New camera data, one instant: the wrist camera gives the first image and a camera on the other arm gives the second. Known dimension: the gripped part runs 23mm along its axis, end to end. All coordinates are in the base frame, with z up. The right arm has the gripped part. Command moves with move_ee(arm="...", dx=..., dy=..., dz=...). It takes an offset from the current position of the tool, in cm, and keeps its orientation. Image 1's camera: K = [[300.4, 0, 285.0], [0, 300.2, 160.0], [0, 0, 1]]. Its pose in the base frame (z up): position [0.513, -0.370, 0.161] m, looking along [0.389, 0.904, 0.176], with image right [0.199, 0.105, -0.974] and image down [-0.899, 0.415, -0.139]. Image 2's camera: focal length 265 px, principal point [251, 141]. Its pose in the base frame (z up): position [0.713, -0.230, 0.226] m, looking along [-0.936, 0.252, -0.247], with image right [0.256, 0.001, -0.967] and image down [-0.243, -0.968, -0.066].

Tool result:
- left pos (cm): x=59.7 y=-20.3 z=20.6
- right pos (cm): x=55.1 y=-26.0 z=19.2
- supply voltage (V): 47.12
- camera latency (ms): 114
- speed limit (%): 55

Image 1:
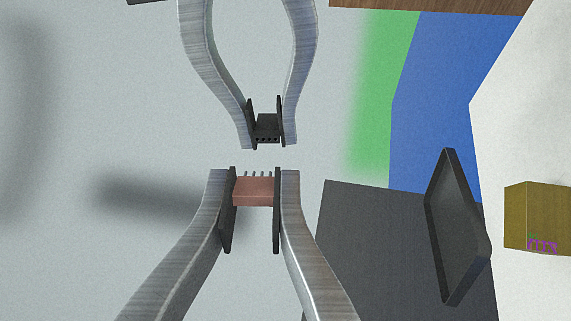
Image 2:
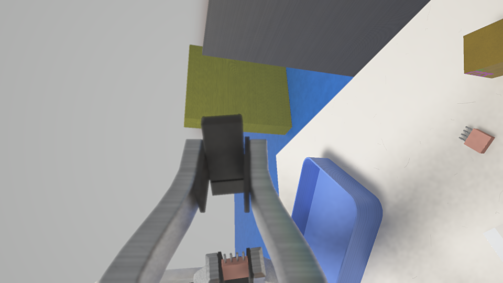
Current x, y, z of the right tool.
x=55.1 y=-26.0 z=19.2
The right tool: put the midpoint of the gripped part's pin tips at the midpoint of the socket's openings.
move_ee(arm="right", dx=3.3, dy=3.3, dz=0.9)
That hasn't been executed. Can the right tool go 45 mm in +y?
move_ee(arm="right", dx=0.0, dy=4.5, dz=0.0)
